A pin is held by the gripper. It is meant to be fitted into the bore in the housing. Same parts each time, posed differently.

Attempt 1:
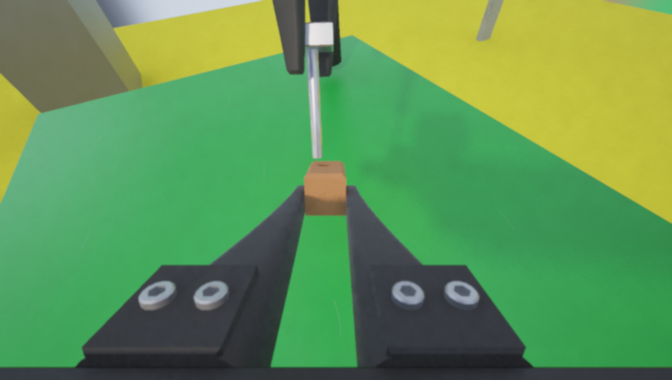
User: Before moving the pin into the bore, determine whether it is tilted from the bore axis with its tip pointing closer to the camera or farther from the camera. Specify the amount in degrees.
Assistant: farther, 4 deg
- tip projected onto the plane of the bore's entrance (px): (317, 163)

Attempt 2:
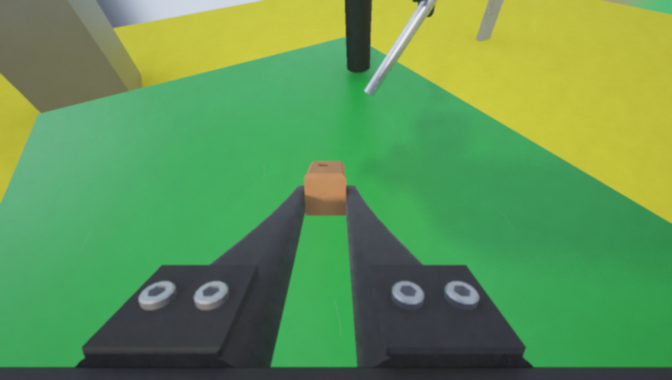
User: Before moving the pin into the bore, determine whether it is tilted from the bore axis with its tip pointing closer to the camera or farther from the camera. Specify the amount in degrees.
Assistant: farther, 14 deg
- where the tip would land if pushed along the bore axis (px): (366, 164)
